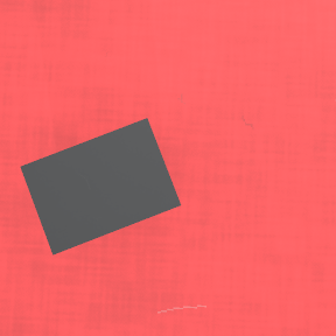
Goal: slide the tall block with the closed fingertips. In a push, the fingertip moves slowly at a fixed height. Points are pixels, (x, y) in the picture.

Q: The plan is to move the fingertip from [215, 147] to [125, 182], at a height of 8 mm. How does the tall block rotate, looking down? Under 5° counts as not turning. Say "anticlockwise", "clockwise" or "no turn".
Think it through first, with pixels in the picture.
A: In the picture, it goes mostly left.
The center of mass is at [109, 186].
The push's line passes through the center of mass.
Pushing left, through the center of mass, slides it with almost no turn.
Answer: no turn
